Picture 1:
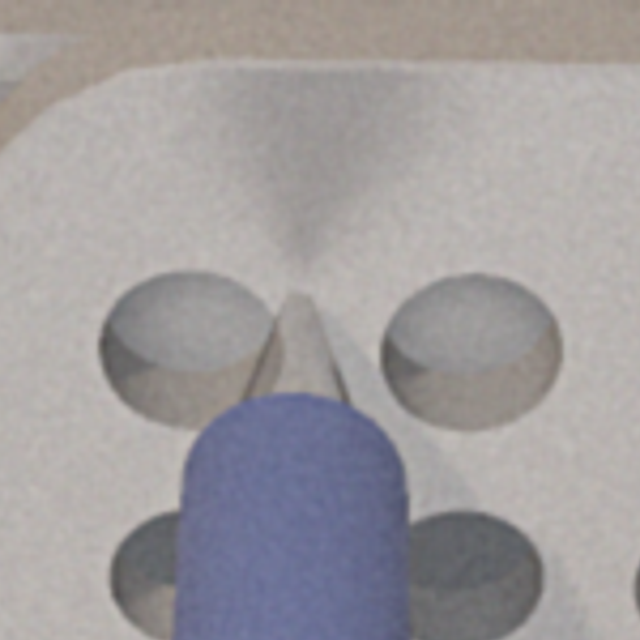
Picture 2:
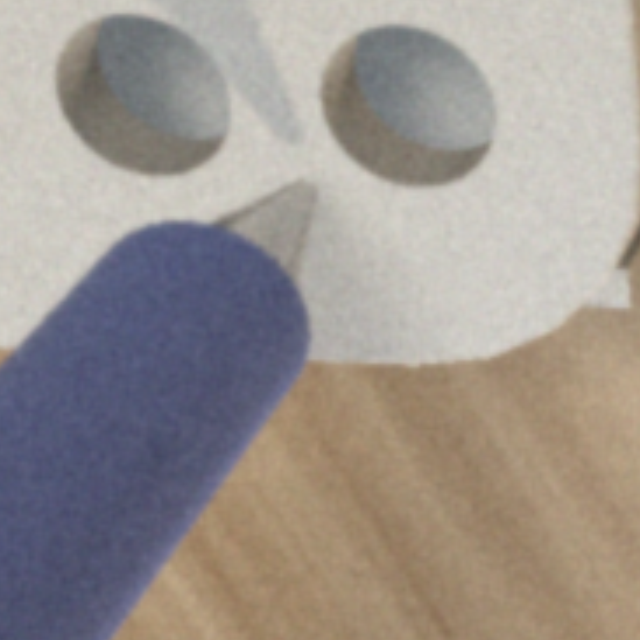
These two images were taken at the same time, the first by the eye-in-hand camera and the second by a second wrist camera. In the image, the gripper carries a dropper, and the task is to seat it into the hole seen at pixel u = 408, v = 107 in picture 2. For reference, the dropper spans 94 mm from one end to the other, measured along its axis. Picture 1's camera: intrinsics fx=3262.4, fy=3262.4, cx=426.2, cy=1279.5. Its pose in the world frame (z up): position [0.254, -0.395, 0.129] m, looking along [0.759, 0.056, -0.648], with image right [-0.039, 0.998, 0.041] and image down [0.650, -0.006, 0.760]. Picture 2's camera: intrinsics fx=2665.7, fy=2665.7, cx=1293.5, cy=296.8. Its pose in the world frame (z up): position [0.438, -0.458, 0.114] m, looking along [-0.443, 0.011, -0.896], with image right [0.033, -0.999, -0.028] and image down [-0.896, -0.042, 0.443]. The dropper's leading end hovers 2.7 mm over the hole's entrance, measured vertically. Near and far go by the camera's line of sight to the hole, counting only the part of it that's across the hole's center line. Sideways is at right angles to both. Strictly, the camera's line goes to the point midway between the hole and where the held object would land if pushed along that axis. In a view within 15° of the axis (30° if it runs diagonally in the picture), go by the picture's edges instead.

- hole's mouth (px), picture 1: (191, 352)
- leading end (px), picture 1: (298, 305)
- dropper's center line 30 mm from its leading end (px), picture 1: (291, 619)
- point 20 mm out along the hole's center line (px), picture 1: (189, 551)
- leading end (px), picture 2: (303, 192)
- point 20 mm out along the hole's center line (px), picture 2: (296, 237)
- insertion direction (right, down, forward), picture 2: [0.03, -0.44, 0.90]
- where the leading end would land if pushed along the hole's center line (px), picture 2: (318, 175)
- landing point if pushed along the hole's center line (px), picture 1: (297, 280)

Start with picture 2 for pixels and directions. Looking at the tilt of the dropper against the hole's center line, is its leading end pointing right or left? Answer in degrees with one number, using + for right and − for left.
-1

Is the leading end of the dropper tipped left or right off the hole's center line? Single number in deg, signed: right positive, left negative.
-1

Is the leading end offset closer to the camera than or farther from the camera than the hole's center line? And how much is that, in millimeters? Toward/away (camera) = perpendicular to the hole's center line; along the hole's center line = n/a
farther, 8.2 mm

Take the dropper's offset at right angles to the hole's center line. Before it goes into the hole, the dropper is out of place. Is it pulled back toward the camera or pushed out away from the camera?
Pushed out

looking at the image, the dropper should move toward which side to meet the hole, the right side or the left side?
the right side

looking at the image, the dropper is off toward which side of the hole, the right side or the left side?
the left side
